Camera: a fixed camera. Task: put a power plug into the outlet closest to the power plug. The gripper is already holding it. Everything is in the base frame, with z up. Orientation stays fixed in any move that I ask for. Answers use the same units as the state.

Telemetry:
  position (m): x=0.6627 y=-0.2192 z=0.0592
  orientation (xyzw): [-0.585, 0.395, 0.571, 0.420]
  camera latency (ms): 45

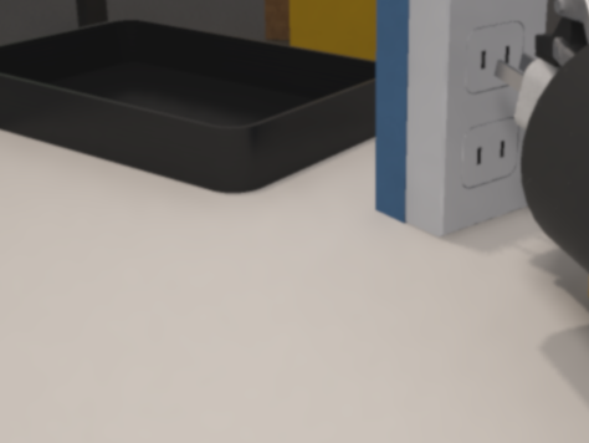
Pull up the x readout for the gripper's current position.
0.6627 m
